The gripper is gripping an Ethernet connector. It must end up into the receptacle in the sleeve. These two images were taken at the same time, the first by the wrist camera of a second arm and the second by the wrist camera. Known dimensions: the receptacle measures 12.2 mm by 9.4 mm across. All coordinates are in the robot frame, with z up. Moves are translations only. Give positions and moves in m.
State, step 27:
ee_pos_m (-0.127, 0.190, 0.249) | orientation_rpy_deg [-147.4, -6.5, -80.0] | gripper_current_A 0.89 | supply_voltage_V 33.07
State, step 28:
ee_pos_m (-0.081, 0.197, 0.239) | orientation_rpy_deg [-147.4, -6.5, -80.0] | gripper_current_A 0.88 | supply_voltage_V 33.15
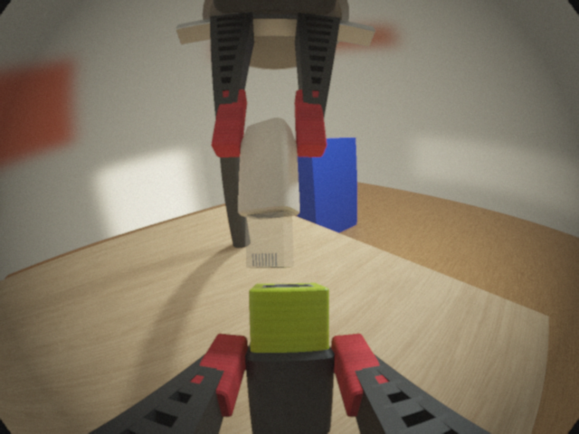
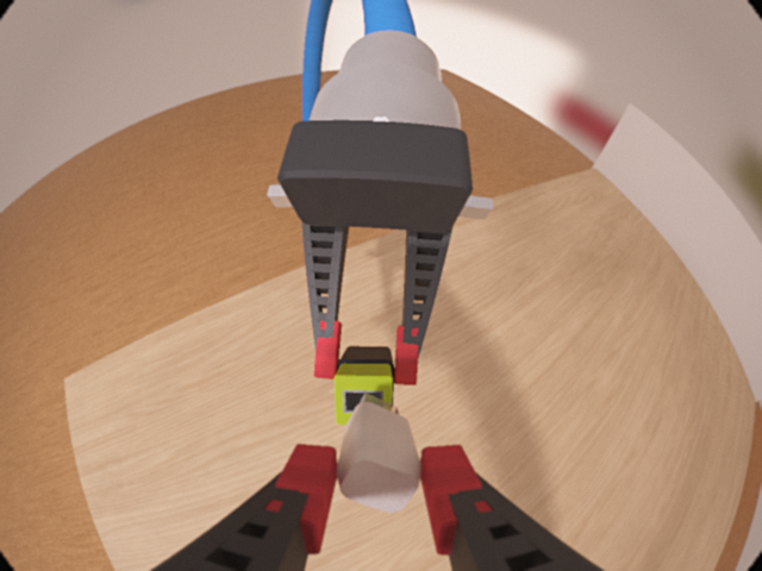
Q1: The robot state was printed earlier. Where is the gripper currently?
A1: (-0.081, 0.197, 0.239)
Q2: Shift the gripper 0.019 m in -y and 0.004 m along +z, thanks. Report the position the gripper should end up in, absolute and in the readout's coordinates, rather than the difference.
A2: (-0.081, 0.178, 0.243)
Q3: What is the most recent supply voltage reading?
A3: 33.15 V
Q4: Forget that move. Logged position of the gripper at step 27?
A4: (-0.127, 0.190, 0.249)
